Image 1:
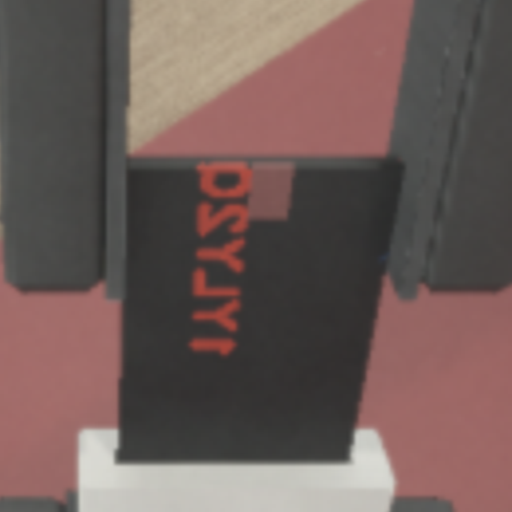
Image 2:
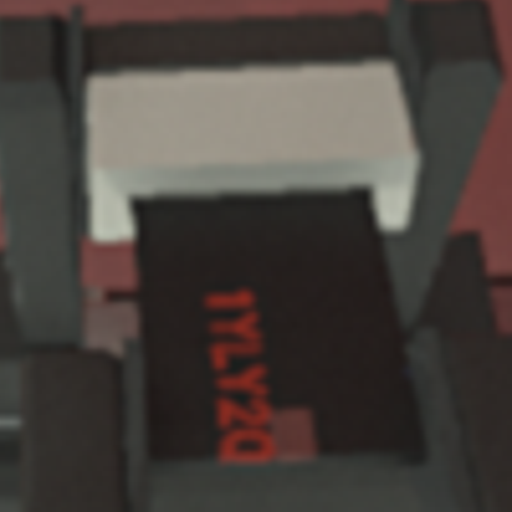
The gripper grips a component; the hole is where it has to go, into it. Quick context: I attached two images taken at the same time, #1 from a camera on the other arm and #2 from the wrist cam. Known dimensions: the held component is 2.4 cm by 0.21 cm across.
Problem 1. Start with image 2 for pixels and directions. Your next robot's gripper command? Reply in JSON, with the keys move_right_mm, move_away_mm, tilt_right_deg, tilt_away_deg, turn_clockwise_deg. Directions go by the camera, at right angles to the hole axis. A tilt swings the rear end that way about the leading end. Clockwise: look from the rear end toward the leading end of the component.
{"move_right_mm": 0.0, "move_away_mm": 0.0, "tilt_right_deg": 0, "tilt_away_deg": 0, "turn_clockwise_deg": 0}
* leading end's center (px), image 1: [232, 456]
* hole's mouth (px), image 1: [232, 457]
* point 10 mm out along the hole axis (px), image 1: [241, 376]
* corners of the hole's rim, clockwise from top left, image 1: [113, 449], [349, 449], [354, 465], [114, 465]
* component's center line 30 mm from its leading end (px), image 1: [261, 181]
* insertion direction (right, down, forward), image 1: [0.00, 0.78, 0.62]
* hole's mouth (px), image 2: [251, 199]
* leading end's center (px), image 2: [251, 200]
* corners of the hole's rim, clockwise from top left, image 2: [127, 194], [377, 184], [373, 204], [127, 214]
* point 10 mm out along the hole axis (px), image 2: [261, 273]
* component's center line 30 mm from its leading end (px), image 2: [284, 446]
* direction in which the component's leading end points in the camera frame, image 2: [-0.01, -0.77, 0.64]
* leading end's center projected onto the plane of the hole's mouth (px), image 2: [251, 199]
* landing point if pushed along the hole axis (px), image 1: [232, 457]
